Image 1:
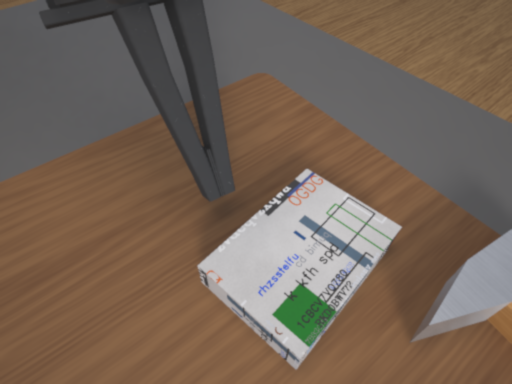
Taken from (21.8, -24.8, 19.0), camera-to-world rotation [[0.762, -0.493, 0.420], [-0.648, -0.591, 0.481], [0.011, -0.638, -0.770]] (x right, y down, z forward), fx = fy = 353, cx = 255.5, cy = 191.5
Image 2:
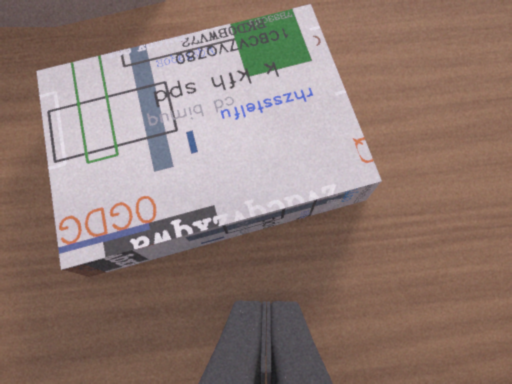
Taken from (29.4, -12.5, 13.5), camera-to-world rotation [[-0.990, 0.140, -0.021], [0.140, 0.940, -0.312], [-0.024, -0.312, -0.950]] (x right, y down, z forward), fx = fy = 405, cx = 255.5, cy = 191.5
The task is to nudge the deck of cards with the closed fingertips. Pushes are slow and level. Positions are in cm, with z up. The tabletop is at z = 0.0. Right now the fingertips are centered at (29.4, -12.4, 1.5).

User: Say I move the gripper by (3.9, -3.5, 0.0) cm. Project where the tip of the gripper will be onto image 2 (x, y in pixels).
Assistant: (123, 225)

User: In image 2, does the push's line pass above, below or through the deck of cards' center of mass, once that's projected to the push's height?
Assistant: Below it

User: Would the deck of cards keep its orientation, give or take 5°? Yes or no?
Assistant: No

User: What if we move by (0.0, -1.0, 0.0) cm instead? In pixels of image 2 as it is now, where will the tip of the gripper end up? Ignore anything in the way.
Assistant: (261, 291)

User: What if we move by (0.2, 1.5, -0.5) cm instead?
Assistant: (267, 383)

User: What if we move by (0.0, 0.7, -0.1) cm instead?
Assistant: (269, 353)
